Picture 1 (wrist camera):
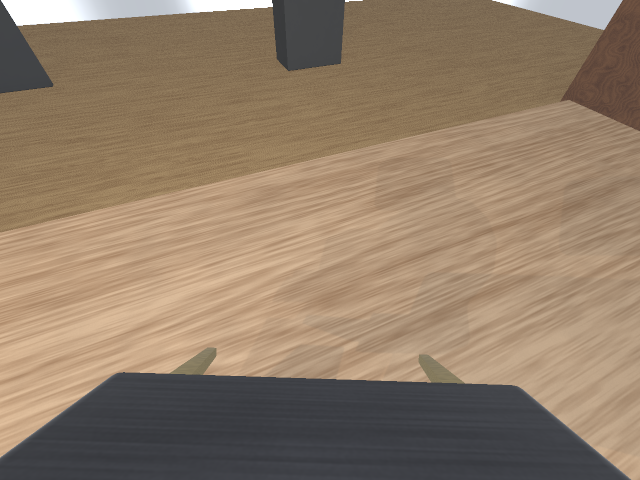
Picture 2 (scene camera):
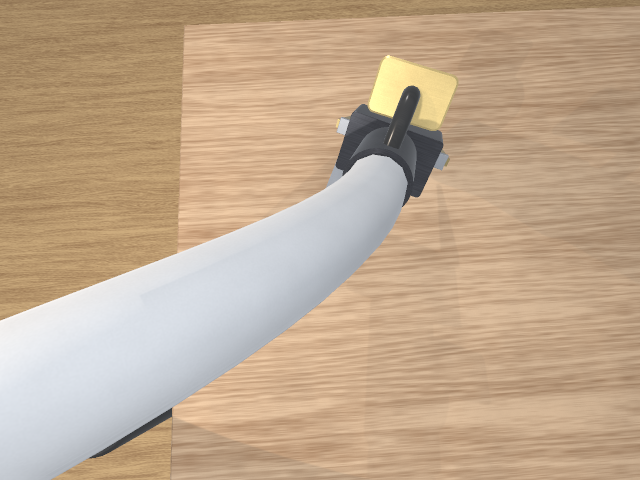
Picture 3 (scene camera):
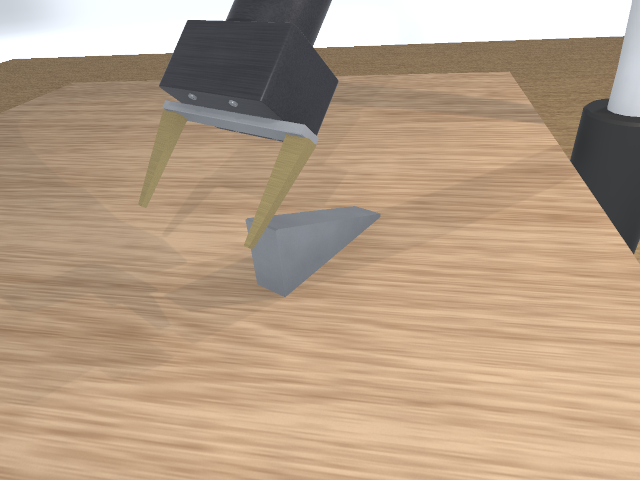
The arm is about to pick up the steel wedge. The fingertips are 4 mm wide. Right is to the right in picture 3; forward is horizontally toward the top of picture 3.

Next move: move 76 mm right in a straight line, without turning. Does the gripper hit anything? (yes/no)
no
